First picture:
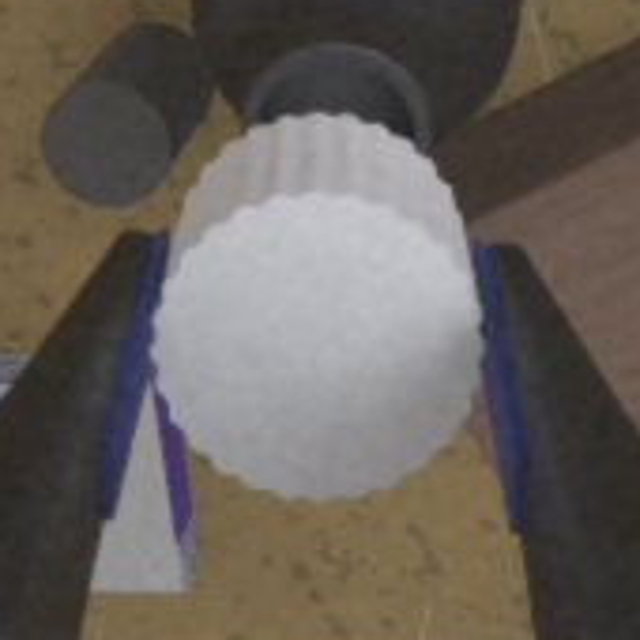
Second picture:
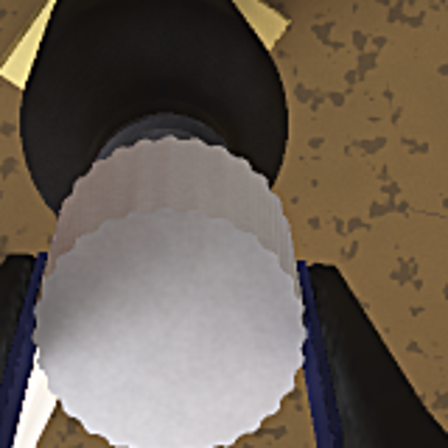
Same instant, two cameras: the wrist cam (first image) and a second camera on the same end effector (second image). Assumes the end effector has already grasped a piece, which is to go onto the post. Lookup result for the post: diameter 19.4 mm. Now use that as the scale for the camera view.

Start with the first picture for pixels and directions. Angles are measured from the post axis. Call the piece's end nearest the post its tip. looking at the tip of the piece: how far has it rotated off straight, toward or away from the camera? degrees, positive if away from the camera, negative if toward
+7°
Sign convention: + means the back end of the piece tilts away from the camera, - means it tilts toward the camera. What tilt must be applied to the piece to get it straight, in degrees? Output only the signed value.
+7
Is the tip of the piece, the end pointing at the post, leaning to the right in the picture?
No
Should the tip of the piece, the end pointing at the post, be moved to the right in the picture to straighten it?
Yes
